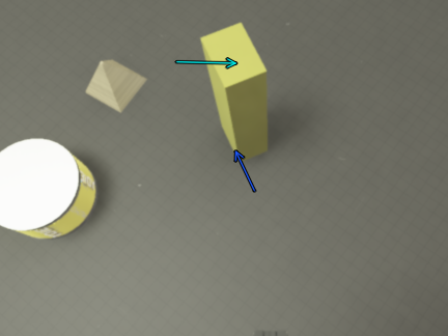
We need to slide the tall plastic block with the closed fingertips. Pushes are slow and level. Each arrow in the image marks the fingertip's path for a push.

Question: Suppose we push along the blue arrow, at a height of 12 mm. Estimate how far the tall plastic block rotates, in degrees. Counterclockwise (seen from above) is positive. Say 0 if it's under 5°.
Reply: -18
